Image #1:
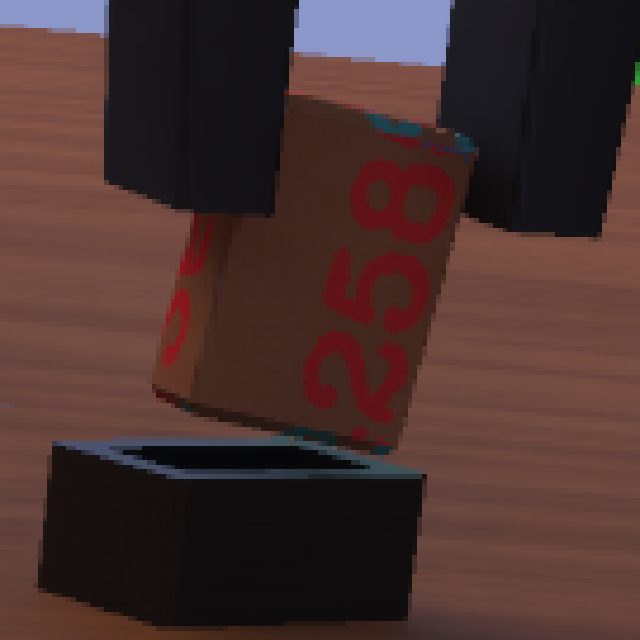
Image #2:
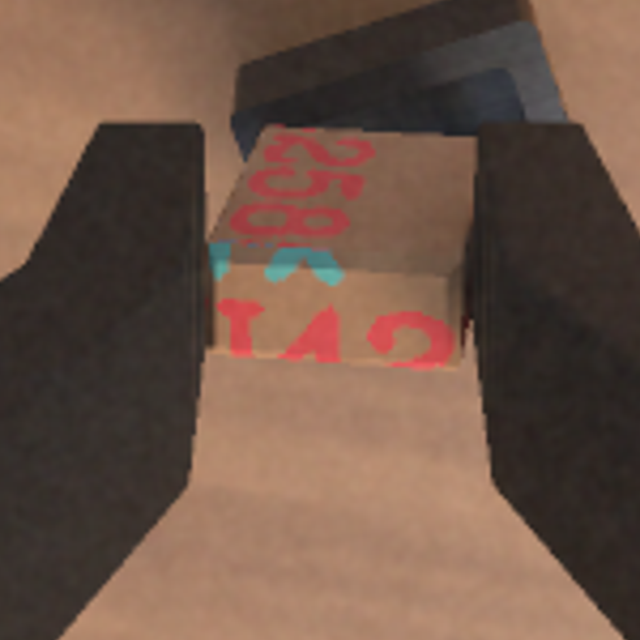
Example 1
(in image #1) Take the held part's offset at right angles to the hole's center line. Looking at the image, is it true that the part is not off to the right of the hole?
No
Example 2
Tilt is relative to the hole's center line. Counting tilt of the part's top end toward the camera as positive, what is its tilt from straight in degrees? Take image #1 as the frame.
-3°
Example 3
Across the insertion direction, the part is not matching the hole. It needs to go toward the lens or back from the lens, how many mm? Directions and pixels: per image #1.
Toward the lens, 2 mm.
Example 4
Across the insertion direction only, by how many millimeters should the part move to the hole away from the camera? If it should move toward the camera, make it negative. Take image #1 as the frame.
-2 mm
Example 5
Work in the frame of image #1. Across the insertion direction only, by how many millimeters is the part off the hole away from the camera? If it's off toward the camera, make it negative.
+2 mm
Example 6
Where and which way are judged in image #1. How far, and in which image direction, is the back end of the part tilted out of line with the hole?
8° to the right
